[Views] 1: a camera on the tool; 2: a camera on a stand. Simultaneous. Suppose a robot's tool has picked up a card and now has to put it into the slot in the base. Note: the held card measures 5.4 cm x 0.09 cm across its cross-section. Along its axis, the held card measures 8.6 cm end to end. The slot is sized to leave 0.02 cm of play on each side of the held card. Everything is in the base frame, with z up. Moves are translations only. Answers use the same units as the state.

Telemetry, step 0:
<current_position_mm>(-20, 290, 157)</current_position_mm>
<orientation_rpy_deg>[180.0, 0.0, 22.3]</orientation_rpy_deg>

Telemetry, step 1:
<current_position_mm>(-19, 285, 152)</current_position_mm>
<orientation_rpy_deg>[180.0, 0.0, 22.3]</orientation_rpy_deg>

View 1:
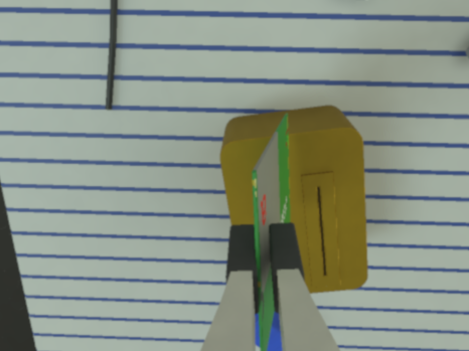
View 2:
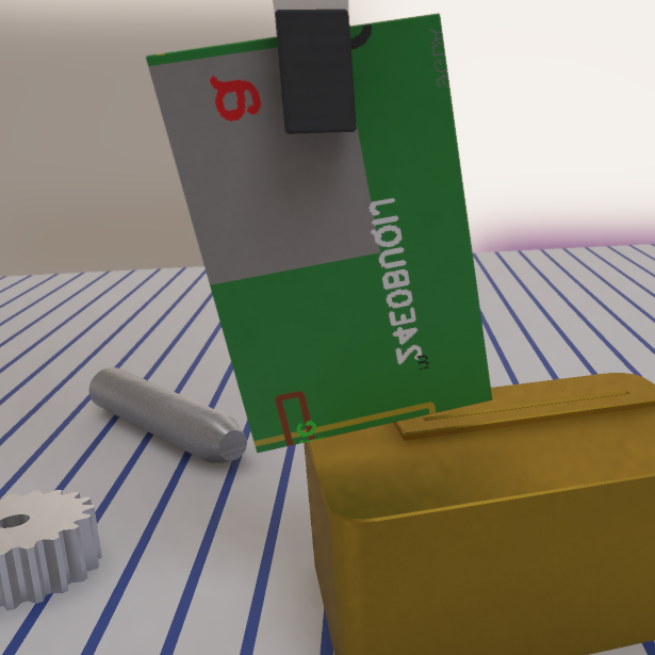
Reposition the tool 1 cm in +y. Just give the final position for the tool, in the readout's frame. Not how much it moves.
(-19, 295, 152)
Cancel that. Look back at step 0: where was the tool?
(-20, 290, 157)
